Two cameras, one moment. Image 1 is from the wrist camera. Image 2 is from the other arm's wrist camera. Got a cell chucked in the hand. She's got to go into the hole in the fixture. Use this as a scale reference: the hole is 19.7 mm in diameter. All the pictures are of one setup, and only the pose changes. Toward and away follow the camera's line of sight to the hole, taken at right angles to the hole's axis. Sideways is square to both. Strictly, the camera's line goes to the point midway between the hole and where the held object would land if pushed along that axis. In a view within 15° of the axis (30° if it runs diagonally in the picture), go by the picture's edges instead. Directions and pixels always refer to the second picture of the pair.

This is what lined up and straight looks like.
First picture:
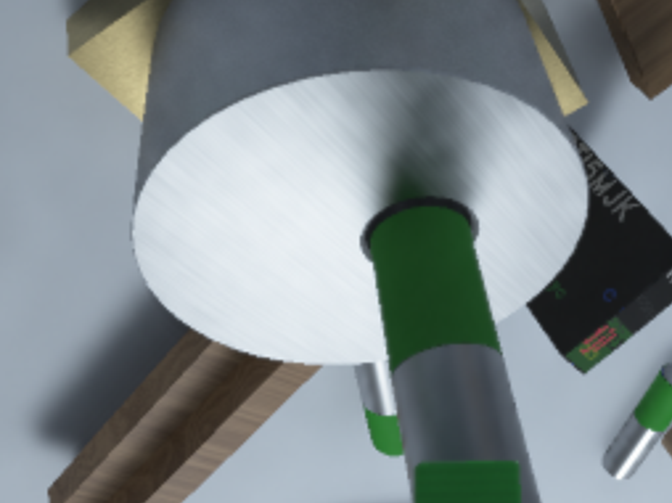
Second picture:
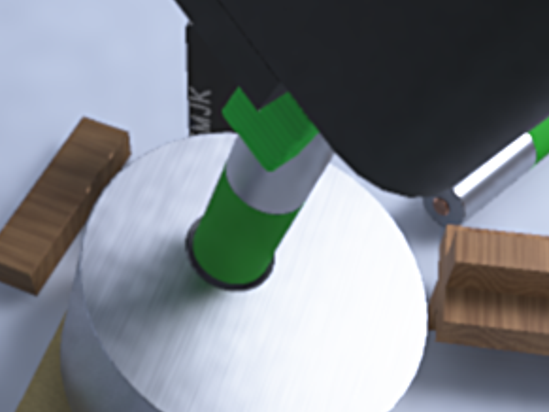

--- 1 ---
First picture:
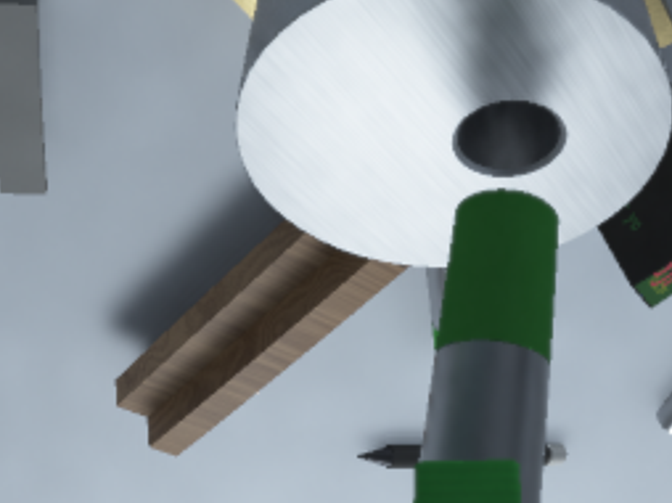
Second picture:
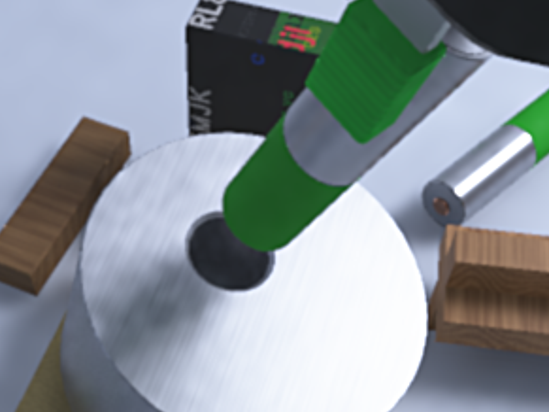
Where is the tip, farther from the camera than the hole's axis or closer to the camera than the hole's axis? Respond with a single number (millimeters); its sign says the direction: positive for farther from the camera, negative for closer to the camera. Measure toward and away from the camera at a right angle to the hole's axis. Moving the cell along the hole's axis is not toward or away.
-1
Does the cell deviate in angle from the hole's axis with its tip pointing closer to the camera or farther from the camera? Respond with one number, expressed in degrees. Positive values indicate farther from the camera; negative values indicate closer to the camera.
1
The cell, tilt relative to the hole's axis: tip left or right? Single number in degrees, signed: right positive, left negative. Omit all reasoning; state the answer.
-10
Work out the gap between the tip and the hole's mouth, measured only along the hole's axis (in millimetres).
18 mm

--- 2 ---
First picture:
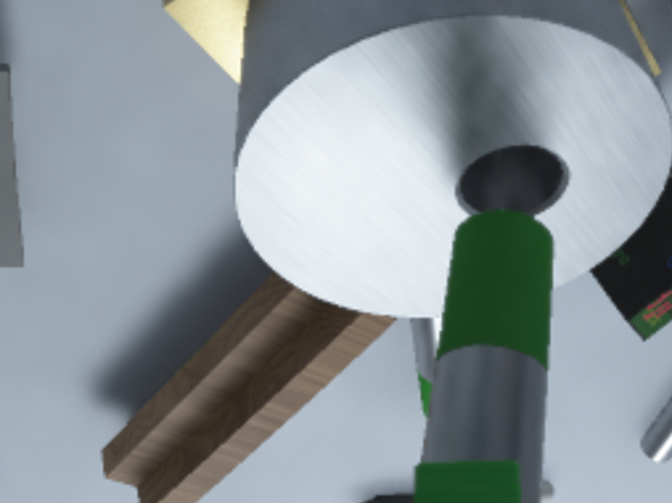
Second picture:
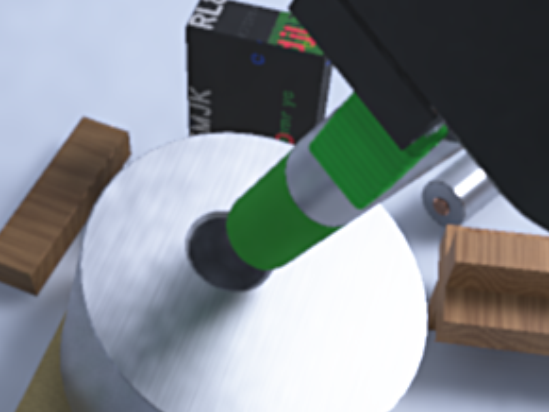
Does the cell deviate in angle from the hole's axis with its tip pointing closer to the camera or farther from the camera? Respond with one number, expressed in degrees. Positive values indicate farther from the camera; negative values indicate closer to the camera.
7
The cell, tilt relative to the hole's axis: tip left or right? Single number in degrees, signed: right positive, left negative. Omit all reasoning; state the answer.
-12
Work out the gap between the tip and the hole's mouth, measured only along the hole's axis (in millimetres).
10 mm

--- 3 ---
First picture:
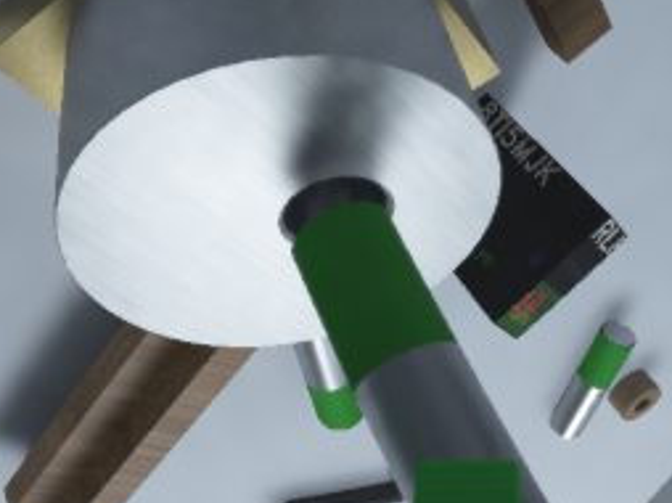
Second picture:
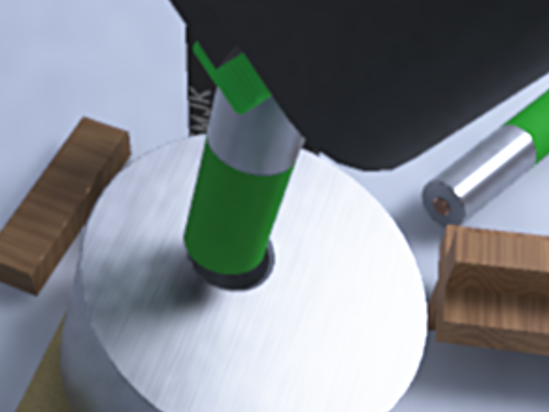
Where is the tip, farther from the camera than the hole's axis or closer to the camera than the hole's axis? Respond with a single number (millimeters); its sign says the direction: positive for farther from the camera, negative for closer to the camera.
-5
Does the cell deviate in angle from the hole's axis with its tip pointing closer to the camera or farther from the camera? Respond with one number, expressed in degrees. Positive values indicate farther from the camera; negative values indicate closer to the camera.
-9
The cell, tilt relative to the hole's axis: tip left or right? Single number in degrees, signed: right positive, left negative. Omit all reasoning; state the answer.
7
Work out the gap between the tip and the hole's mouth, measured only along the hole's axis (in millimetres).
9 mm

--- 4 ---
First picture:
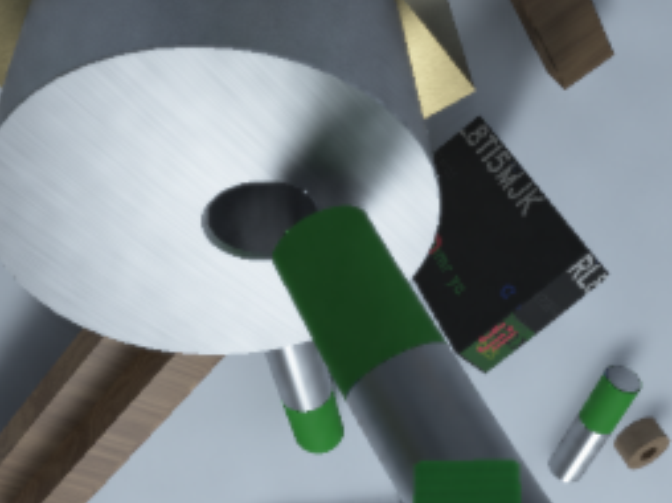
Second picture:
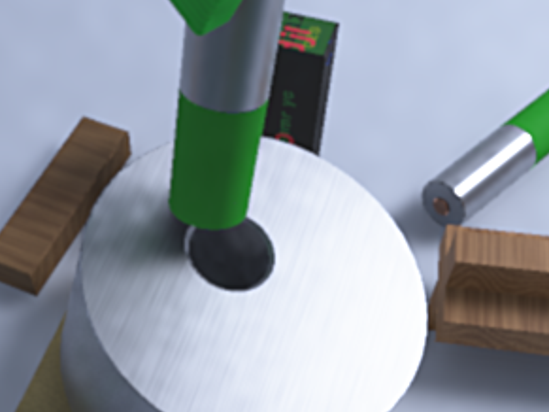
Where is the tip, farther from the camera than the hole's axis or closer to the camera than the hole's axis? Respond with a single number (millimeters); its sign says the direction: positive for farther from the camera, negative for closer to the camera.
4
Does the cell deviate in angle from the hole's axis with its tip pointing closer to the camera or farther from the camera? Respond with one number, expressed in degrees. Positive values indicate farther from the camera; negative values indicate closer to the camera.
-16
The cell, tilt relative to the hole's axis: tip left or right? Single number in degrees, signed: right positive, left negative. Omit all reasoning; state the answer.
14
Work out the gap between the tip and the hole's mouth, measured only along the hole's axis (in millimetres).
6 mm
